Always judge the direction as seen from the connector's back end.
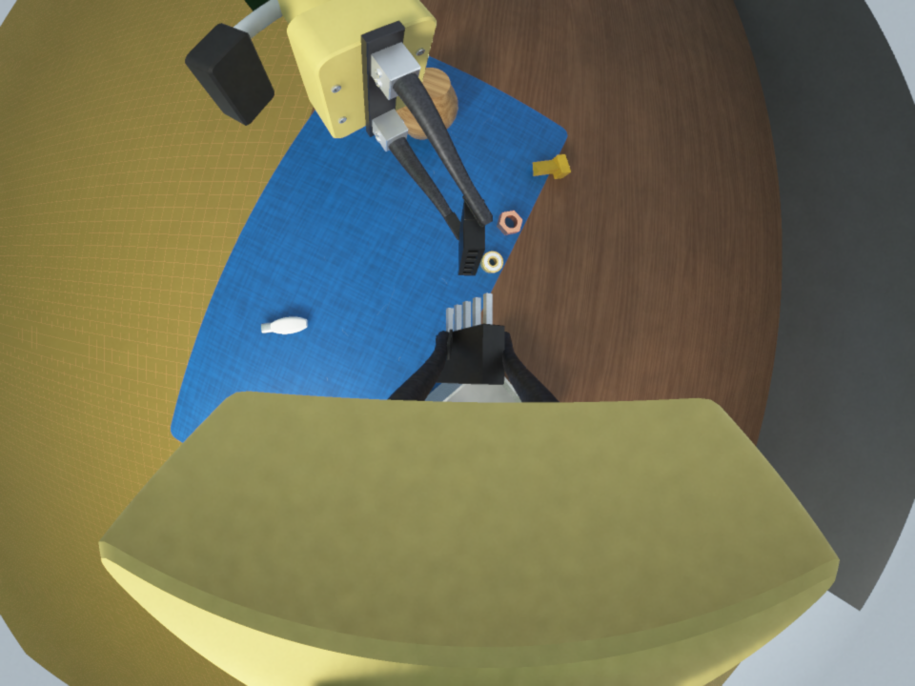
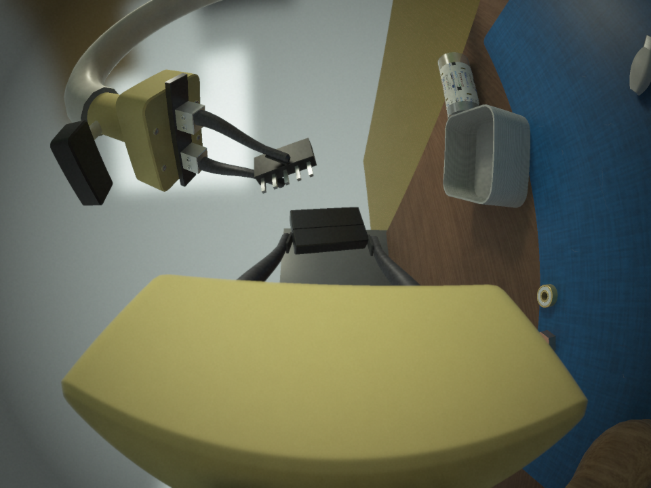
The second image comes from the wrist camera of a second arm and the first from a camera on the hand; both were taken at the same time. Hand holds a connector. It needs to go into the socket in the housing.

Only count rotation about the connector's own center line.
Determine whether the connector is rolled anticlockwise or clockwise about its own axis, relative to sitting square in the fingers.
clockwise
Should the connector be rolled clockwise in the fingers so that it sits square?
no
